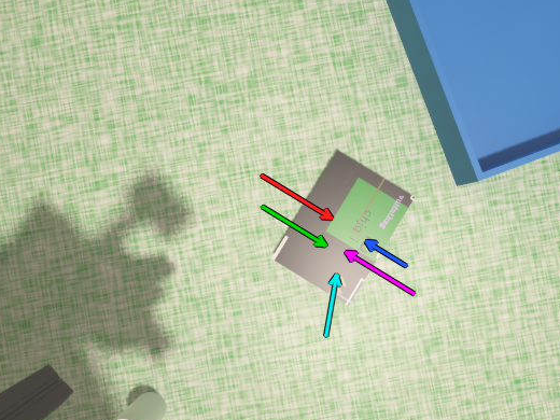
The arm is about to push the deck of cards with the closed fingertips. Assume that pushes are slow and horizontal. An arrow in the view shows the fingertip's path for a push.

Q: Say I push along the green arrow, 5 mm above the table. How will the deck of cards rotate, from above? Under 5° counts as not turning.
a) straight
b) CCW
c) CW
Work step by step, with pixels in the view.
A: The push goes from (262, 206) to (325, 245).
In the view, it goes mostly right.
The center of mass is at (343, 227).
The push's line passes below the center of mass.
Pushing right, below the center of mass, turns it counterclockwise.
Answer: b
